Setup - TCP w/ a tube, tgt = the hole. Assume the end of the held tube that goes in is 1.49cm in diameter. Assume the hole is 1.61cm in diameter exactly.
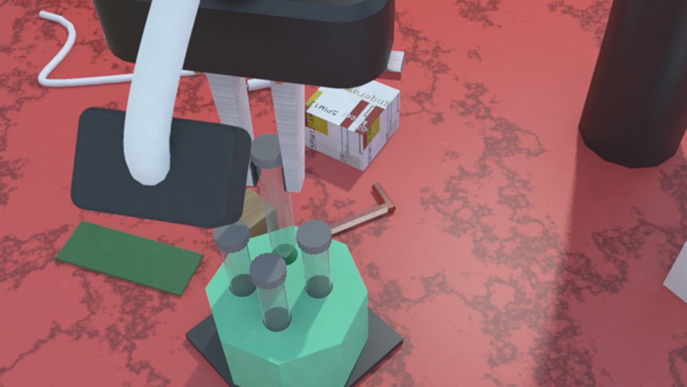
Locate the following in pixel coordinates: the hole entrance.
(284, 254)
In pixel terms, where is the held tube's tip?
(285, 255)
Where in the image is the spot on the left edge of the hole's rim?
(271, 256)
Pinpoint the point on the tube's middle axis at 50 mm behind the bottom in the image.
(276, 200)
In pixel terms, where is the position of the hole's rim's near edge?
(286, 265)
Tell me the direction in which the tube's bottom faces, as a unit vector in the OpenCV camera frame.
[0.03, 0.64, 0.77]
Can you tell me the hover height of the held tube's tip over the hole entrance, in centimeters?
0.7 cm
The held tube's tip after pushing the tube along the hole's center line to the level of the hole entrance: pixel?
(286, 261)
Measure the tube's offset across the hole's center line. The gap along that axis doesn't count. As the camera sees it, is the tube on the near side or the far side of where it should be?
the near side
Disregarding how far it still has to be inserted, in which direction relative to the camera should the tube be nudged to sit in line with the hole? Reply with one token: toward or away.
away
